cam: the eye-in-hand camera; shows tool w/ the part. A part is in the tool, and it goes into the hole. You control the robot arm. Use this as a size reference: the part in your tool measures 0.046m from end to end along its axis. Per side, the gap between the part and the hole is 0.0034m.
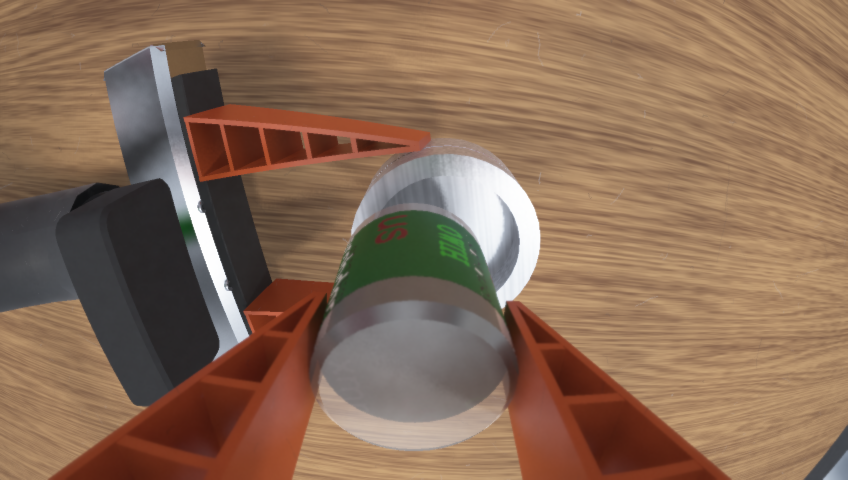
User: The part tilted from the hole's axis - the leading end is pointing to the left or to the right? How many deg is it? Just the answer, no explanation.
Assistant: Left, 2 degrees
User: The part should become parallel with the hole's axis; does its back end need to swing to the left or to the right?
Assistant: Left
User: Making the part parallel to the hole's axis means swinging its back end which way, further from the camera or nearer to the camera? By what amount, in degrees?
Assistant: Nearer, 1 degree
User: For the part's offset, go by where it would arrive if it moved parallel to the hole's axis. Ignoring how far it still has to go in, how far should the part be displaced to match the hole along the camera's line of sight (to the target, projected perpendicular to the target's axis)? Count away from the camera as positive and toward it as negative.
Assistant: +1 mm
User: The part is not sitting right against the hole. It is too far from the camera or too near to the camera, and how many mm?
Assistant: Too near to the camera, by 1 mm.
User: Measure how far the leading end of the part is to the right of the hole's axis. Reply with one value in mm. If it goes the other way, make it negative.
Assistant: -9
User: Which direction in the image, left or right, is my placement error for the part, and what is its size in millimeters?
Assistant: Left, 9 mm
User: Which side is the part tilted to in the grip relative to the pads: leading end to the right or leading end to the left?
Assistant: Left
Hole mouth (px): x=446, y=248
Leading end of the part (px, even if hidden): x=413, y=266
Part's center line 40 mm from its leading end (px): x=414, y=372
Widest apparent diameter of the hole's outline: 148 px
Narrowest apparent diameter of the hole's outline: 134 px
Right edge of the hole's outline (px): x=519, y=248
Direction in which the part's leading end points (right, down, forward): [-0.02, -0.42, 0.91]
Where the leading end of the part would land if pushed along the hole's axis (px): x=415, y=246
